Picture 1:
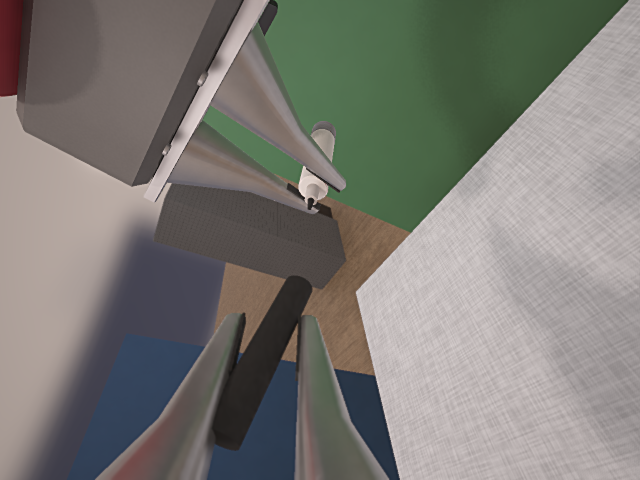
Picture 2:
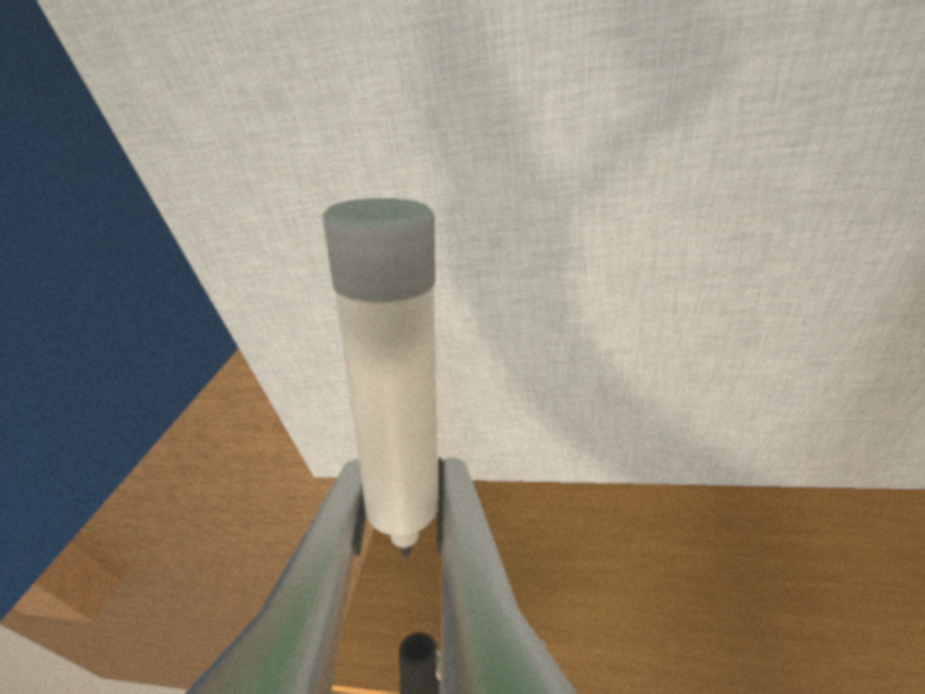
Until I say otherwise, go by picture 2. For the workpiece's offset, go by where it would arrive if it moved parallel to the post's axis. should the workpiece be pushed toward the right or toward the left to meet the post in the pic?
toward the left

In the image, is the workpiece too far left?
No

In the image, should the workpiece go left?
Yes

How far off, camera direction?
1 mm too far from the camera.

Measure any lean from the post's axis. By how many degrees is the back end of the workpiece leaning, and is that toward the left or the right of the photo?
3°, toward the left.

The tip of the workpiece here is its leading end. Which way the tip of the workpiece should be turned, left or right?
It should be turned to the left.

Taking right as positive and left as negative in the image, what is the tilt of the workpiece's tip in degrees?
3°

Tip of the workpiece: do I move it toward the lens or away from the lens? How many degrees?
Toward the lens, 14°
